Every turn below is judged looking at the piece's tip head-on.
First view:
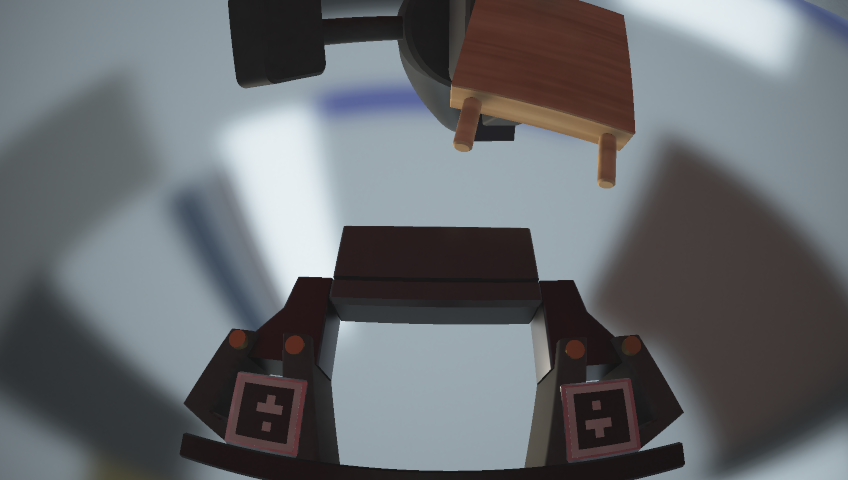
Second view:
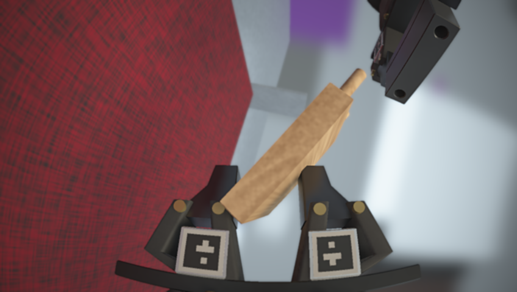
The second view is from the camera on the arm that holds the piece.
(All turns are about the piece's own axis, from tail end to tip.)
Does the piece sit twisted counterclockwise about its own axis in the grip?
No
